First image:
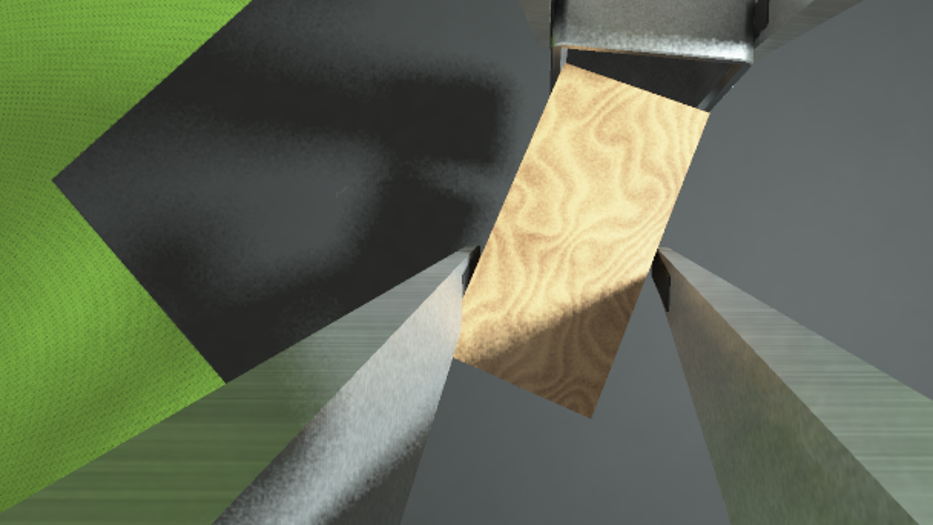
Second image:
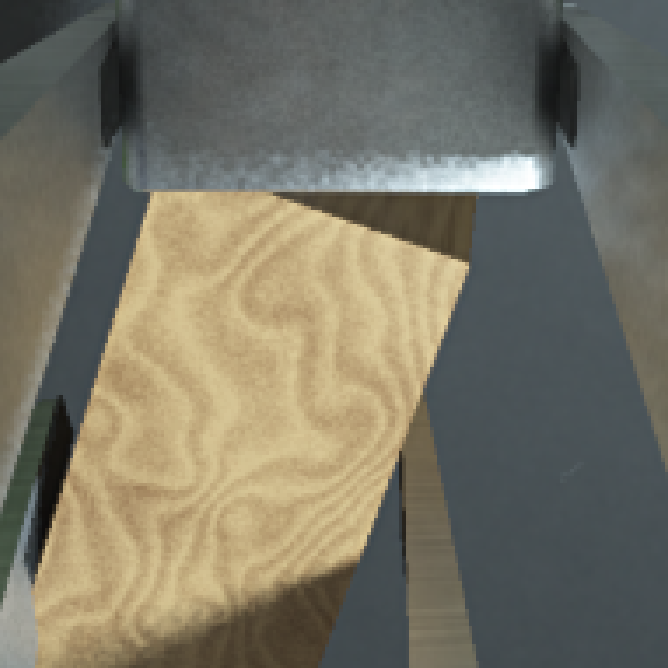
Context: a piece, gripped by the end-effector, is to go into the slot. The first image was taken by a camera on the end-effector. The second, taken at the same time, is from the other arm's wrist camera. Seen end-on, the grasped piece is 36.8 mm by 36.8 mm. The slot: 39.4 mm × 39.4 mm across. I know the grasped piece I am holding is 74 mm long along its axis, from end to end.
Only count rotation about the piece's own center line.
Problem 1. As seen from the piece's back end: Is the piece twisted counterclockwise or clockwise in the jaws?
counterclockwise
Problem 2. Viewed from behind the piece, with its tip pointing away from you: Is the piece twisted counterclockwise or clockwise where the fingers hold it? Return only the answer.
counterclockwise
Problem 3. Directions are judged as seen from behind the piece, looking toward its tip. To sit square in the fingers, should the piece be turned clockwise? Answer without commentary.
yes
